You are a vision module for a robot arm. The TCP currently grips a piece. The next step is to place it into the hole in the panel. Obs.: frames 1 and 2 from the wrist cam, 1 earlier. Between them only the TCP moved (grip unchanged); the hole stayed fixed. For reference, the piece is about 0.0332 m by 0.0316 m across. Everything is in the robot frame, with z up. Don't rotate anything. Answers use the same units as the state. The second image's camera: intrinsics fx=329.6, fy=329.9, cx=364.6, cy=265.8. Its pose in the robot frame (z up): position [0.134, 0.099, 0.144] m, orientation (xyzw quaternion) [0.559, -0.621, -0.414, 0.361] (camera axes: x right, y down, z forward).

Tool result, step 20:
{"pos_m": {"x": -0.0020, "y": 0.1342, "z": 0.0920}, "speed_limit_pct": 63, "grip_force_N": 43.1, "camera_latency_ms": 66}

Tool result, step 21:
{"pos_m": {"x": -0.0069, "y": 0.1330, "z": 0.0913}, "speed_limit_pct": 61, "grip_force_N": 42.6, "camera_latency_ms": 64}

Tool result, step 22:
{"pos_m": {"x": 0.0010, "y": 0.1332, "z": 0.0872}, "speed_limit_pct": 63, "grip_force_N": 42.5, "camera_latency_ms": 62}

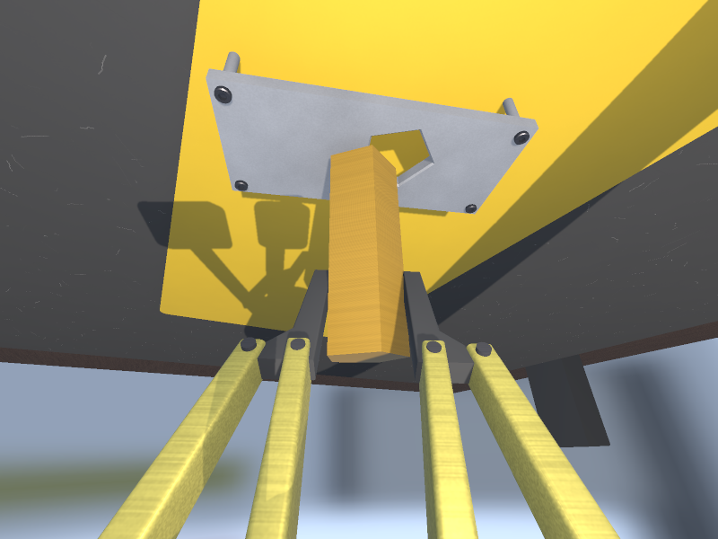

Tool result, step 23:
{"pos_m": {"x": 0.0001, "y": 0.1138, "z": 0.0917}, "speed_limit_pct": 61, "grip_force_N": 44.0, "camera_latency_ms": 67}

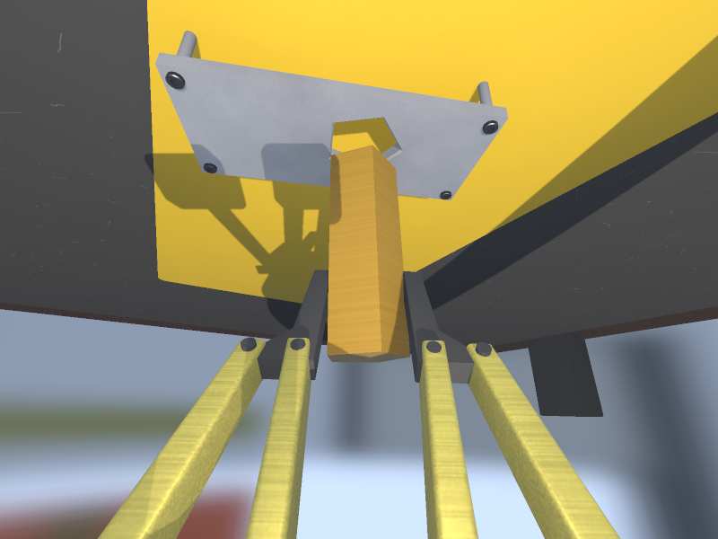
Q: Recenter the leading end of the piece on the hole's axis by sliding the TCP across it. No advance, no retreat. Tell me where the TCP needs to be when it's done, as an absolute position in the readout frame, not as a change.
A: {"x": 0.0074, "y": 0.1118, "z": 0.0917}
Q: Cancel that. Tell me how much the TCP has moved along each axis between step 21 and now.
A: {"x": 0.0070, "y": -0.0192, "z": 0.0004}
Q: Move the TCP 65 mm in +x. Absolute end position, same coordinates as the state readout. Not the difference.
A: {"x": 0.0651, "y": 0.1138, "z": 0.0917}
